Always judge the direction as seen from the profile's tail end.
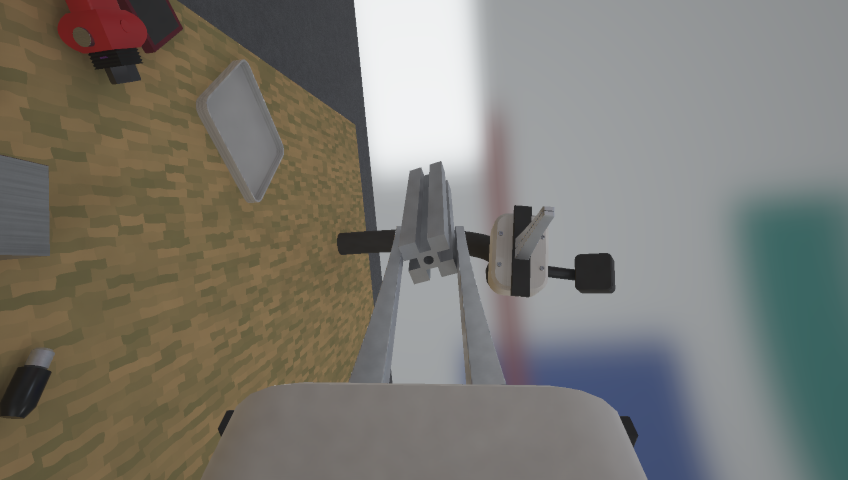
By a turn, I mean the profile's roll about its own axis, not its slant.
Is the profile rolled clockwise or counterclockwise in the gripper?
Counterclockwise
